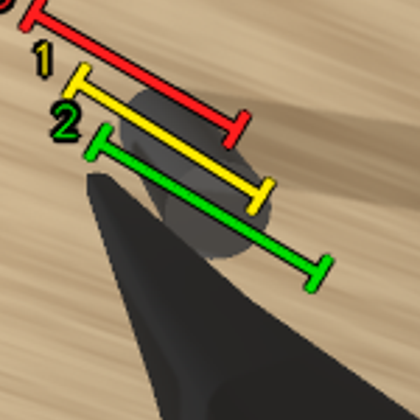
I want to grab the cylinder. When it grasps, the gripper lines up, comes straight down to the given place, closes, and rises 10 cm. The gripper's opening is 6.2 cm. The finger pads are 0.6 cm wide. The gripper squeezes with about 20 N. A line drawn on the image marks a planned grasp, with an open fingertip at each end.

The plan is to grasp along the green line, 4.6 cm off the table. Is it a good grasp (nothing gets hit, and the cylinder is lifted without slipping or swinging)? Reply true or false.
true
